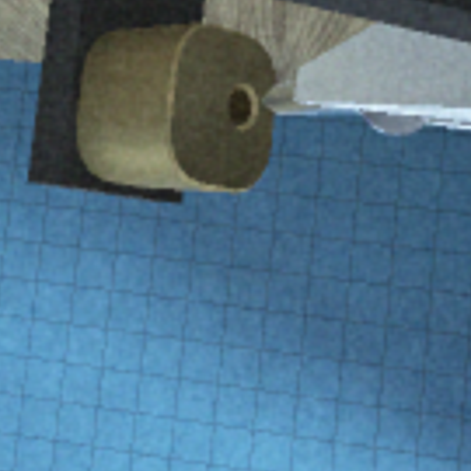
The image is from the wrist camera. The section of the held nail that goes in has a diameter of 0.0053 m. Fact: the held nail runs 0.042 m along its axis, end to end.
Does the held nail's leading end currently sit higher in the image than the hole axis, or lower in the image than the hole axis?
higher
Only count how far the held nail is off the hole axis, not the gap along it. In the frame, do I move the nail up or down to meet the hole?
down
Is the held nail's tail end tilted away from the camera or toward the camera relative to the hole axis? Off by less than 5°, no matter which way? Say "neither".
toward
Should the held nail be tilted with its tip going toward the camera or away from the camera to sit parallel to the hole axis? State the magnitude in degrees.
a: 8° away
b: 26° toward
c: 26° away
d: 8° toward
b
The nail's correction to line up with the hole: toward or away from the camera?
Toward
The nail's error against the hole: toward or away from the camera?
Away
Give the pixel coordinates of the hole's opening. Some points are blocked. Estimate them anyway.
(243, 106)
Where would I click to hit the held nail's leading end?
(262, 100)
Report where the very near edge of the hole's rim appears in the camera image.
(231, 107)
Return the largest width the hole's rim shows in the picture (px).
37
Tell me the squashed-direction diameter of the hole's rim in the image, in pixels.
24
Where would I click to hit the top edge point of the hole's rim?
(243, 88)
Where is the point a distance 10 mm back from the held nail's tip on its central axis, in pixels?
(289, 98)
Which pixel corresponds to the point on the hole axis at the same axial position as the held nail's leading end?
(256, 106)
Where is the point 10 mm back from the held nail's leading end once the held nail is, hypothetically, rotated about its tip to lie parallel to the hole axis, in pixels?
(311, 100)
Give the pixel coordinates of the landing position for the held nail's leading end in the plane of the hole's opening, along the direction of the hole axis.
(250, 101)
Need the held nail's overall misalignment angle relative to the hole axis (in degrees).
26
